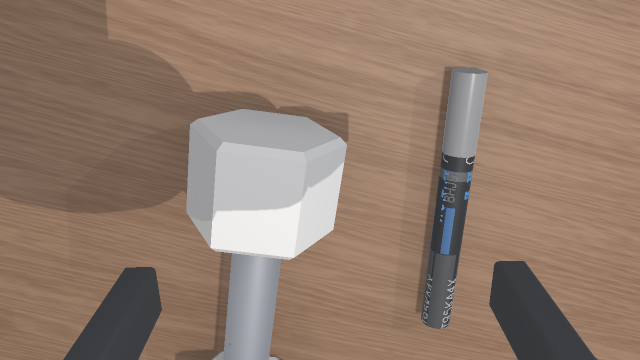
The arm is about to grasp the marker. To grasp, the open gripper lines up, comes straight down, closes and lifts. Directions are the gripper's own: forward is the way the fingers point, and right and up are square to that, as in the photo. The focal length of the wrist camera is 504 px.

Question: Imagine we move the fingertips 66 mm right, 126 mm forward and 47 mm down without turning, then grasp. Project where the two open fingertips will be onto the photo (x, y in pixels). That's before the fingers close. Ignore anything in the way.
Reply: (374, 224) and (533, 222)

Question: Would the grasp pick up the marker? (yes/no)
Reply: no

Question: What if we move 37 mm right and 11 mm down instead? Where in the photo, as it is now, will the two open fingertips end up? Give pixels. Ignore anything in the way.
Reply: (312, 324) and (634, 319)

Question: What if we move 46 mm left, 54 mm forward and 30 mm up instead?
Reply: (54, 118) and (304, 113)
